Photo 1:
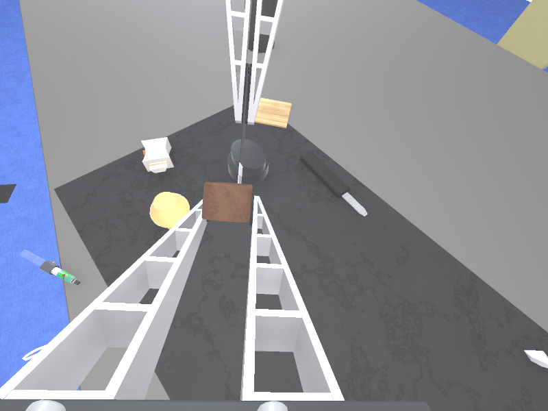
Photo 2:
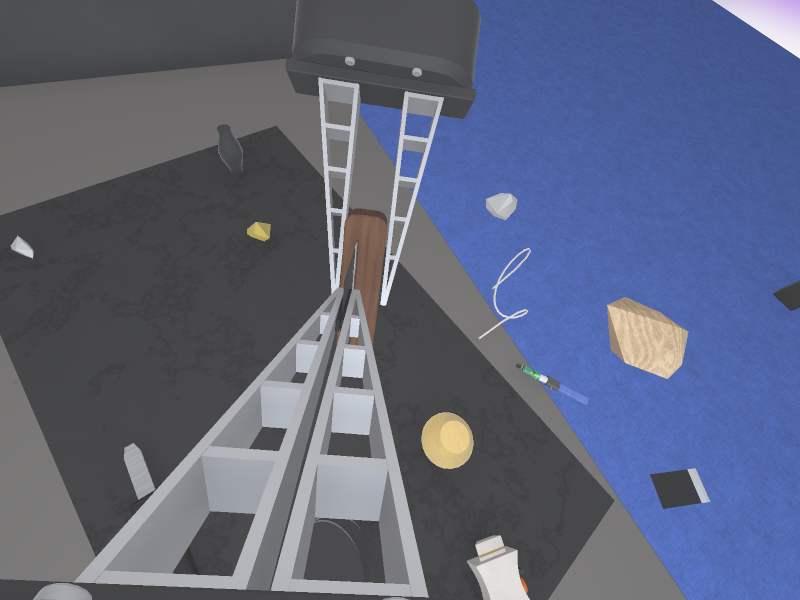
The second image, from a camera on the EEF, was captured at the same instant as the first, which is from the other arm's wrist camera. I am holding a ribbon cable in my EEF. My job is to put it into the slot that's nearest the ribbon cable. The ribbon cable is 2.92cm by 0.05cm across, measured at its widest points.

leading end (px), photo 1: (239, 183)
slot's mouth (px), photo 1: (239, 184)
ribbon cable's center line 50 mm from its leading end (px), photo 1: (247, 88)
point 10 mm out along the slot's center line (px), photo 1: (241, 166)
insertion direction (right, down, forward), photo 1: [-0.09, 0.99, 0.09]
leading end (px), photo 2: (354, 268)
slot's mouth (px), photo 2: (355, 267)
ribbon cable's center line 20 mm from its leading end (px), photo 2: (351, 282)
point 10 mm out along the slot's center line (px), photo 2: (353, 274)
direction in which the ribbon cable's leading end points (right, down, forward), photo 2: [-0.03, -0.43, 0.90]
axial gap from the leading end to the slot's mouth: 1 mm
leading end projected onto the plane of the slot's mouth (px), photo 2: (355, 267)
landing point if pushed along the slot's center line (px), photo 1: (239, 184)
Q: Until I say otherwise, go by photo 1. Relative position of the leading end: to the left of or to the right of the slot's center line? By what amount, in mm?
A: 0 mm
